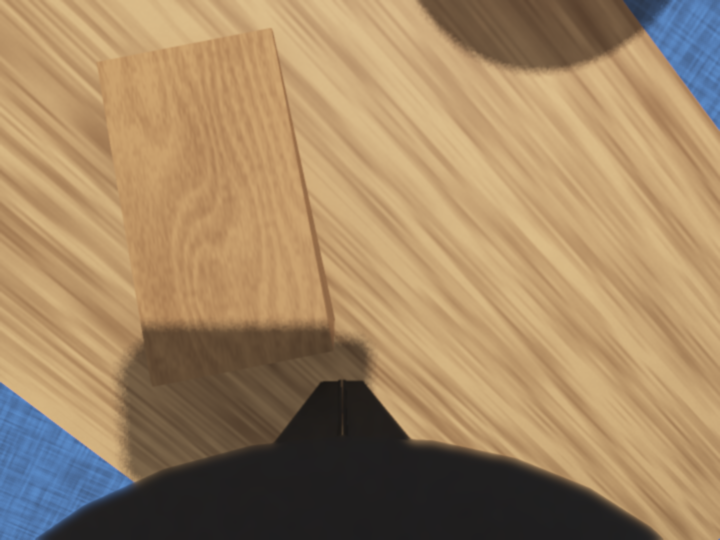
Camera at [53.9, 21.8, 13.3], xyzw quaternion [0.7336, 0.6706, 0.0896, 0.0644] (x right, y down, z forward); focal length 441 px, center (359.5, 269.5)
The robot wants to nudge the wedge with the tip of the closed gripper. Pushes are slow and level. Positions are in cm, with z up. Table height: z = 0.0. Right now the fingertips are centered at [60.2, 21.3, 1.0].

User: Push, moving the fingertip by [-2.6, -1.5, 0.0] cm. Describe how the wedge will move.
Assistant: It slides along with almost no turn.
